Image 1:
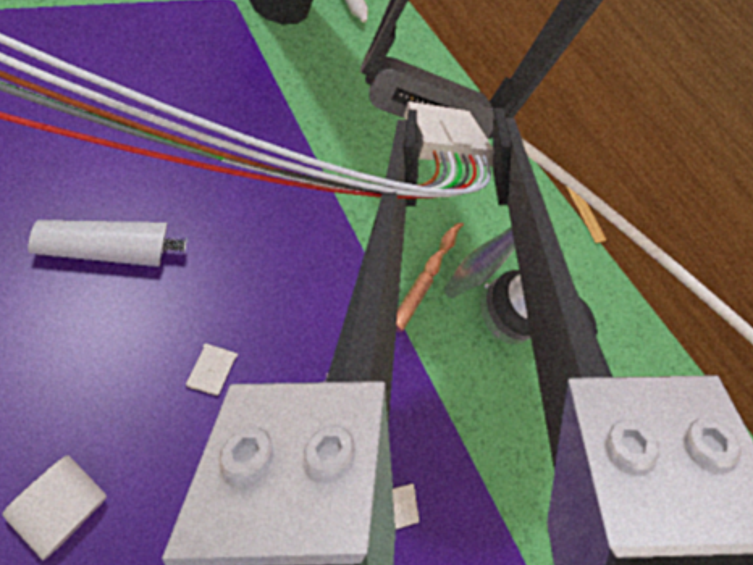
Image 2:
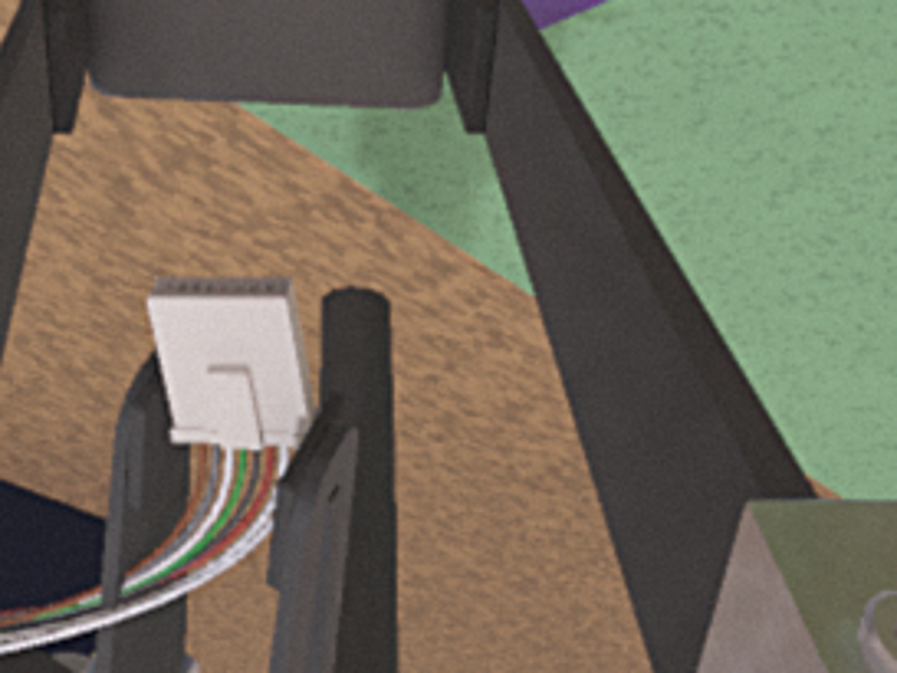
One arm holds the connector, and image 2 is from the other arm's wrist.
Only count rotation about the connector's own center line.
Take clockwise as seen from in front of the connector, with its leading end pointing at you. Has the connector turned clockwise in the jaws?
No
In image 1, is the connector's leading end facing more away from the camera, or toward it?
Away
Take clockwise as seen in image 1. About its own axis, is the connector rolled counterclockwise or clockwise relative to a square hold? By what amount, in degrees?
Clockwise, 17 deg
